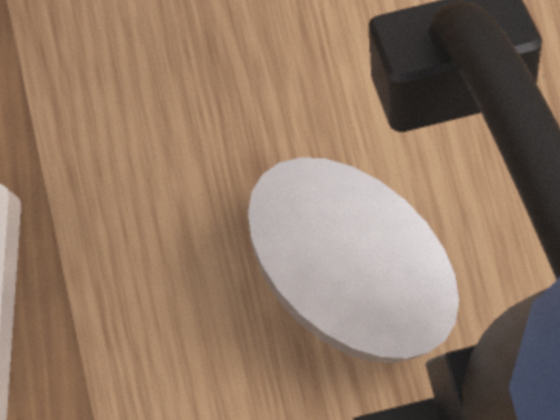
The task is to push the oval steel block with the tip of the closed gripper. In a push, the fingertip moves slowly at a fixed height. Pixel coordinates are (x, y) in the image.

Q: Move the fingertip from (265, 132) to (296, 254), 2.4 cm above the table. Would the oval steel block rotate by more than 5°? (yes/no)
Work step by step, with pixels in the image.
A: In the image, it goes mostly down.
The center of mass is at (349, 263).
The push's line passes left of the center of mass.
Pushing down, left of the center of mass, turns it counterclockwise.
Answer: yes
